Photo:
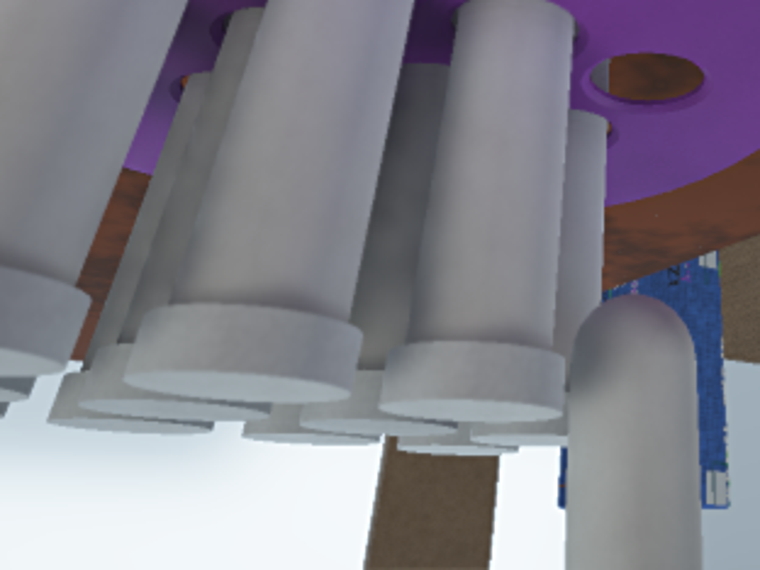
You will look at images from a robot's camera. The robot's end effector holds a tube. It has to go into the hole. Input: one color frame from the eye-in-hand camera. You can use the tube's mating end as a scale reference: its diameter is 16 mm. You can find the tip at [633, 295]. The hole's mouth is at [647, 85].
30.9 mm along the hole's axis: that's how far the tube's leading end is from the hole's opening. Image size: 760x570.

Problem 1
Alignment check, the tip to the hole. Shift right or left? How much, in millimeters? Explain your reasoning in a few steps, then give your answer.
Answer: Tip at [633, 295], hole at [647, 85]
Gap along the axis ≈ 30.9 mm
Pushed straight in, it lands at [636, 86]
Its miss has a component of 10.8 px left
Scale that way ≈ 6.48 px/mm
Offset = 10.8 / 6.48 = 1.7 mm
=> Right, 1.7 mm

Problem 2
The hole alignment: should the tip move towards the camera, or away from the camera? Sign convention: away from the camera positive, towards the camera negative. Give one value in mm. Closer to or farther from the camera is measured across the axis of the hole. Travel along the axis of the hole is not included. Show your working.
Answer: Tip at [633, 295], hole at [647, 85]
Gap along the axis ≈ 30.9 mm
Pushed straight in, it lands at [636, 86]
Its miss has a component of 1.3 px away from the camera
Scale that way ≈ 2.99 px/mm
Offset = 1.3 / 2.99 = 0.4 mm
=> -0.4

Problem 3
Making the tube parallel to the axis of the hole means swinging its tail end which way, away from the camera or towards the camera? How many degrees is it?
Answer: Towards, 6°

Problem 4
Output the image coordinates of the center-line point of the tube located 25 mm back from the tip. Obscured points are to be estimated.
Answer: [633, 522]

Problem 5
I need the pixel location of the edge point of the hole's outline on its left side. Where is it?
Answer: [589, 84]

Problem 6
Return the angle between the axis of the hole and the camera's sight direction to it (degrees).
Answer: 63°
